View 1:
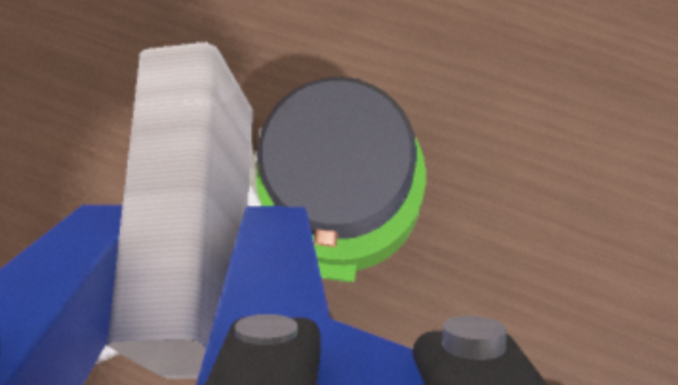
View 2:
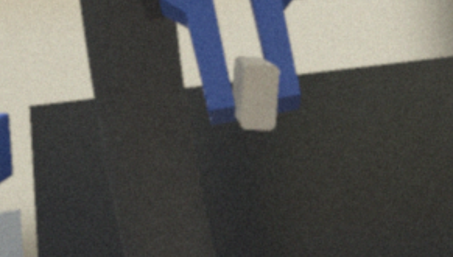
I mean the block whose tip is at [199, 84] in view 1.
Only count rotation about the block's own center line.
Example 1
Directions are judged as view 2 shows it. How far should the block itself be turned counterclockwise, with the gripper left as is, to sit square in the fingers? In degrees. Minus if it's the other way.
13

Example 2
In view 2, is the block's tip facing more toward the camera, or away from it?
toward
